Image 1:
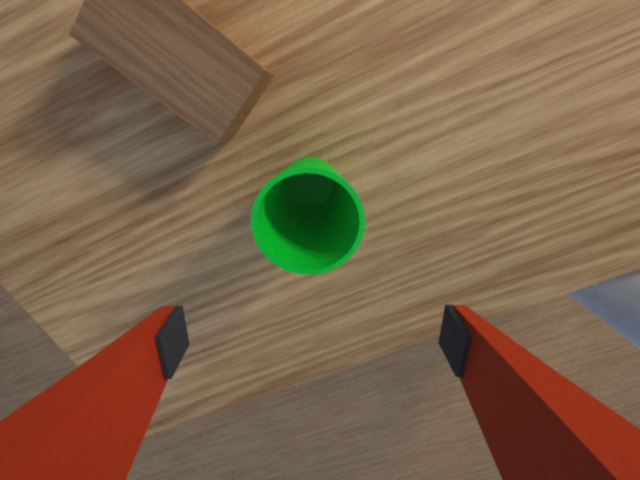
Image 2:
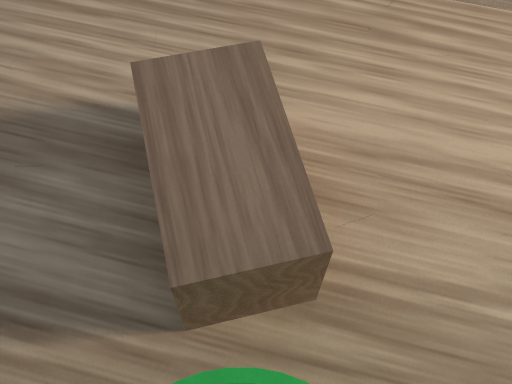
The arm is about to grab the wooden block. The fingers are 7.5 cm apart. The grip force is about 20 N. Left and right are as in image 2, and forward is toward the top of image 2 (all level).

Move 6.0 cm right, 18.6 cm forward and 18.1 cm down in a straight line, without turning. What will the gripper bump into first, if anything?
Nothing
